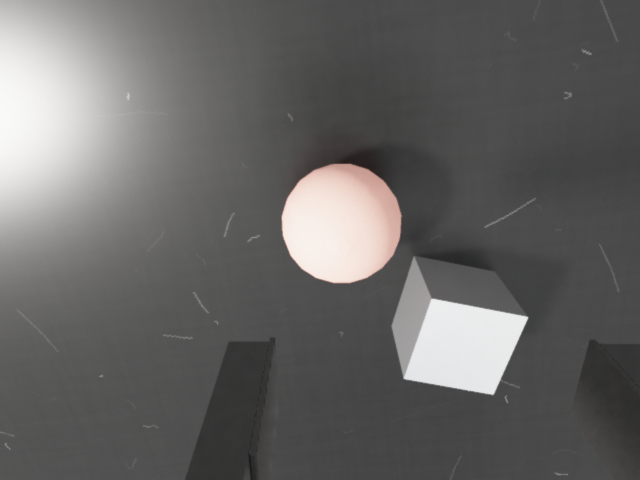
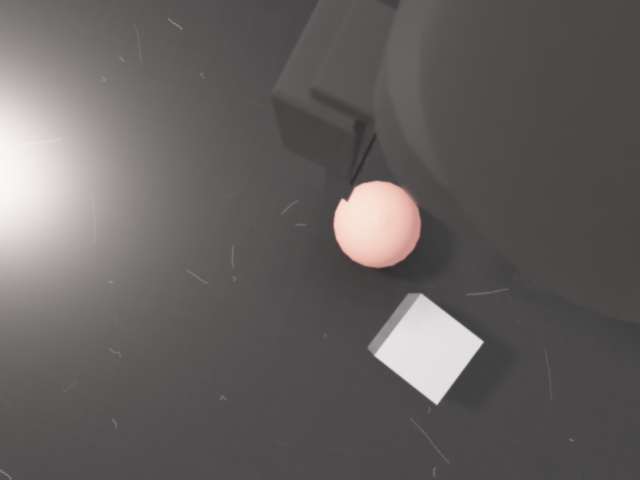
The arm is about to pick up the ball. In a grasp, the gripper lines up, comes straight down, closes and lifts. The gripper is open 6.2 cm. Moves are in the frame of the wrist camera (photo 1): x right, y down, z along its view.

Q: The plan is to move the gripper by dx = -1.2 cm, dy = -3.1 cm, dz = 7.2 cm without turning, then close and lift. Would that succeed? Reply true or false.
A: true

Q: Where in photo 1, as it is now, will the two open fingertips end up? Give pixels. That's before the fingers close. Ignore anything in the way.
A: (261, 230) and (434, 231)

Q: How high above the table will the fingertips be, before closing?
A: 2.6 cm

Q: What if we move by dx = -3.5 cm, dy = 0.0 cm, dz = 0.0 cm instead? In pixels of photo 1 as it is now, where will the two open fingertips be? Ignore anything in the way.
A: (108, 374) and (409, 376)

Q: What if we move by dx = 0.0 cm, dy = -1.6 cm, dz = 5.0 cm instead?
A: (291, 277) and (490, 278)

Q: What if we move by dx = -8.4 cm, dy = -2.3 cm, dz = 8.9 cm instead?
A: (86, 251) and (242, 252)

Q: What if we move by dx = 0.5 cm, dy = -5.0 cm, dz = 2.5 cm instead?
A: (307, 154) and (547, 154)

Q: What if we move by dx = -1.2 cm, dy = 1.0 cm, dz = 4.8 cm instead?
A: (253, 363) and (455, 364)

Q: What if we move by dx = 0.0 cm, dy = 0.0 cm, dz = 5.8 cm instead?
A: (293, 324) and (481, 325)
